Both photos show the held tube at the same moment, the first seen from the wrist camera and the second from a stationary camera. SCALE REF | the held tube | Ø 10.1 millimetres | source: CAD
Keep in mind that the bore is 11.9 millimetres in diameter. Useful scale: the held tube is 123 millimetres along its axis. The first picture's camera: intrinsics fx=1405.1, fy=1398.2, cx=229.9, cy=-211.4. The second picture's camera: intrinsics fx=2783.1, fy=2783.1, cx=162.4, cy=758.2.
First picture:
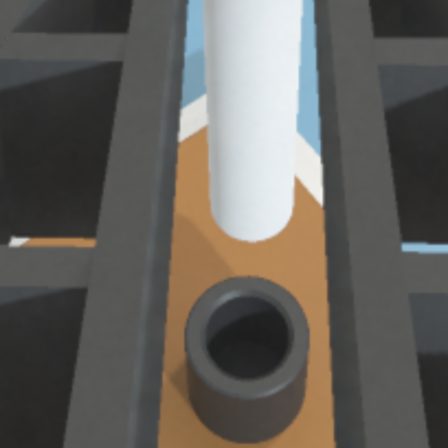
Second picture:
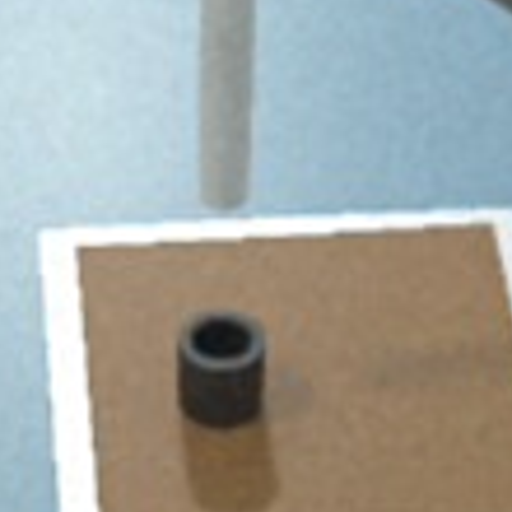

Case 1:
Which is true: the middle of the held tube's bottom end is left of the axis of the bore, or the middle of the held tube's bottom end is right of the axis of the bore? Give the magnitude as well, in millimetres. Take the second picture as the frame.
0.5 mm left

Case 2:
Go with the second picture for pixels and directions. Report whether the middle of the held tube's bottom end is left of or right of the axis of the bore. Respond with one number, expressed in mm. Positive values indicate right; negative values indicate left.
-0.5
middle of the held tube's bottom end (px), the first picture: (251, 202)
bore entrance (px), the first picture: (247, 334)
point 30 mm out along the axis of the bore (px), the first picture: (247, 231)
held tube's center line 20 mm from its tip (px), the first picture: (251, 114)
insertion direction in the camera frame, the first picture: [0.01, 0.71, 0.71]
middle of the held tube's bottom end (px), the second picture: (222, 193)
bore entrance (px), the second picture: (222, 338)
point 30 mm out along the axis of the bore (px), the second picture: (224, 223)
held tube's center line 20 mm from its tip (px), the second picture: (225, 109)
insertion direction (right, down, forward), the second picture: [0.00, 0.62, 0.79]
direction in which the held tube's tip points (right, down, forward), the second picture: [0.00, 0.62, 0.79]
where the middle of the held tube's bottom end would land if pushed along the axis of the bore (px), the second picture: (219, 338)
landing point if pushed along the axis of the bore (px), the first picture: (250, 333)
